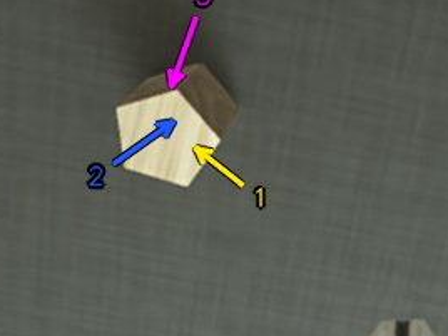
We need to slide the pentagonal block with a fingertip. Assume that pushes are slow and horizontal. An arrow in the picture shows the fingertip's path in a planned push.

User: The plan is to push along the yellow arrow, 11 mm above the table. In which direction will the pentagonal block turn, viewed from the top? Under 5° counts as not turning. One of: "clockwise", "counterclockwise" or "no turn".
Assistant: clockwise

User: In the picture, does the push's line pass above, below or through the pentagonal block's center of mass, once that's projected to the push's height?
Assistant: Below it

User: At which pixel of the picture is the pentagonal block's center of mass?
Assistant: (178, 122)

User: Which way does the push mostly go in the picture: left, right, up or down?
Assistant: left

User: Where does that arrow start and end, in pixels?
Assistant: From (241, 184) to (196, 148)
